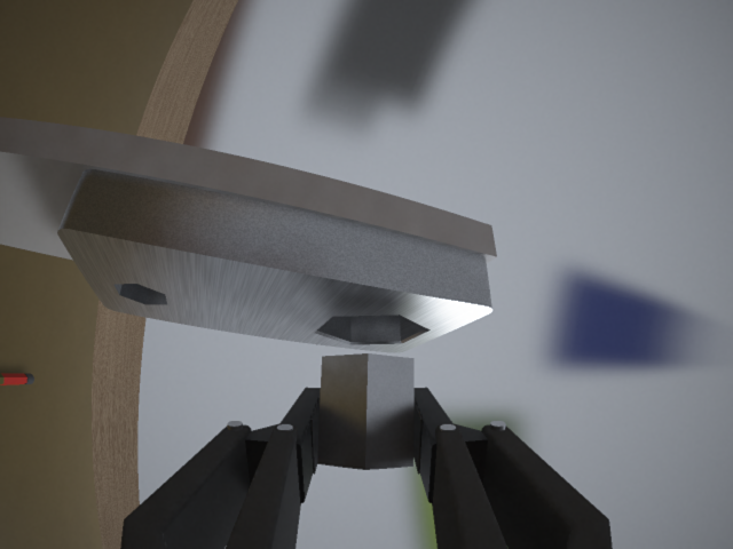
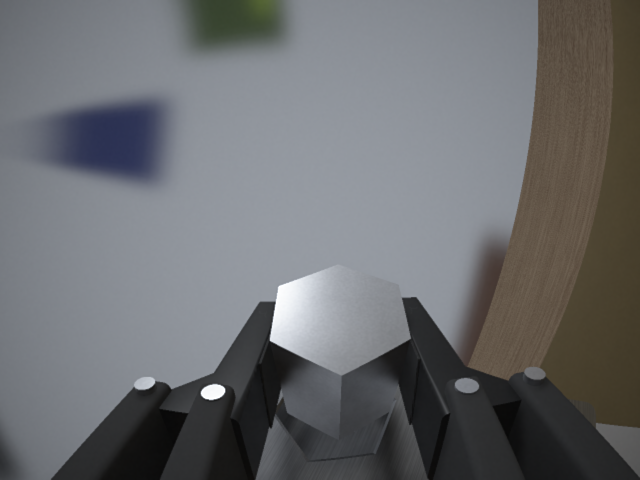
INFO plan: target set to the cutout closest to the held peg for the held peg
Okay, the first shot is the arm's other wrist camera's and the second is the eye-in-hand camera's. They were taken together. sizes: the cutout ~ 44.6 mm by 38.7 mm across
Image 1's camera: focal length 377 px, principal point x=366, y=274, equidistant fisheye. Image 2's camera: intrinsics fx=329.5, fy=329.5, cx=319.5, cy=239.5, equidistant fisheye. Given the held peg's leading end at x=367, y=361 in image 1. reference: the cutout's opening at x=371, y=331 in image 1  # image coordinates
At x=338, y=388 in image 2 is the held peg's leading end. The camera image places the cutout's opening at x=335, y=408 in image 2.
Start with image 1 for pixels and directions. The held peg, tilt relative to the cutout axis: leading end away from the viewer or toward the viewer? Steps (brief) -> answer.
If it were straight, the held peg would be seen about 78° from end-on
It's seen about 82° from end-on
Its rear end leans 82 - 78 = 4° away from the viewer, so its leading end points toward the viewer
Answer: toward
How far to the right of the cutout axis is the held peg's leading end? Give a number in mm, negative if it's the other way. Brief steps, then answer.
Leading end at x=367, y=361, cutout at x=371, y=331
Gap along the axis ≈ 11.4 mm
Pushed straight in, it lands at x=368, y=333
Its miss has a component of 3.2 px to the left
Scale that way ≈ 2.5 px/mm
Offset = 3.2 / 2.5 = 1.3 mm
Answer: -1.3
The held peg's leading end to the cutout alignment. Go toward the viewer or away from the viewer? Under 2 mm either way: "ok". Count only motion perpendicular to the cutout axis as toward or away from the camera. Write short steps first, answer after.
Image 1: leading end at x=367, y=361, cutout at x=371, y=331
Image 2: leading end at x=338, y=388, cutout at x=335, y=408
Let g be the gap along the axis, d the offset away from image 1's camera, and s the offset to the right in image 1
s ≈ -1.3 mm
In image 1 it looks 11.7 mm out along the axis: 0.96 g + 0.28 d = 11.7
In image 2 it looks 7.0 mm out along the axis: 0.39 g + 0.92 d + 0.01 s = 7.0
Solving: g = 11.4 mm, d = 2.8 mm
Answer: toward
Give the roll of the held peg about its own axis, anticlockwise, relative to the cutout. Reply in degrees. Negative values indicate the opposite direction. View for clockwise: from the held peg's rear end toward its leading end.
24
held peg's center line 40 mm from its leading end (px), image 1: x=365, y=462
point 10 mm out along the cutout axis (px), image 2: x=334, y=397
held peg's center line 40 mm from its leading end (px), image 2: x=339, y=312
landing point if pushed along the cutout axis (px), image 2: x=338, y=401
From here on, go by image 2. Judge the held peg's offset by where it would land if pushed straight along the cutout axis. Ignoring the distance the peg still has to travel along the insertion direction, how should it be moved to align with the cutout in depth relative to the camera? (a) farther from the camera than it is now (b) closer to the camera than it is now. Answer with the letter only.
b
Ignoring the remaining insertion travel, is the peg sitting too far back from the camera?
Yes.
